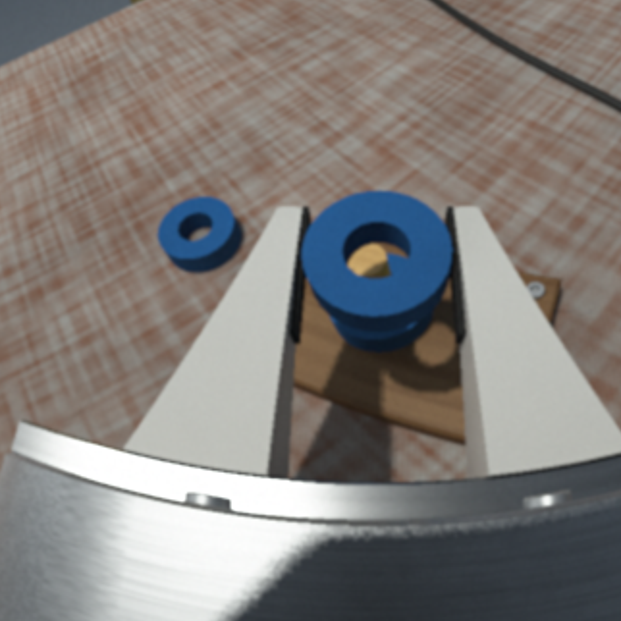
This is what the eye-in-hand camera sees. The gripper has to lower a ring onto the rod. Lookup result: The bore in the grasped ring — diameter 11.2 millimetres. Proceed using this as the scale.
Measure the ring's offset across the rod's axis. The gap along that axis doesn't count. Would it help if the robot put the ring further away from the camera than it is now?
Yes
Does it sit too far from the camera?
No.
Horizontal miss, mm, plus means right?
1.8 mm
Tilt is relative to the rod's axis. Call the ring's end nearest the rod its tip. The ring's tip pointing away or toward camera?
away
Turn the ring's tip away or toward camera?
toward
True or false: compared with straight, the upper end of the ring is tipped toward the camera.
True
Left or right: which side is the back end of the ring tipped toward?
Right
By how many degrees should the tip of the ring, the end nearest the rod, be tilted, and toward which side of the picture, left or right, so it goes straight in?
4° to the right
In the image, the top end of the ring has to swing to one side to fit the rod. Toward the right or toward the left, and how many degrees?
Toward the left, 4°
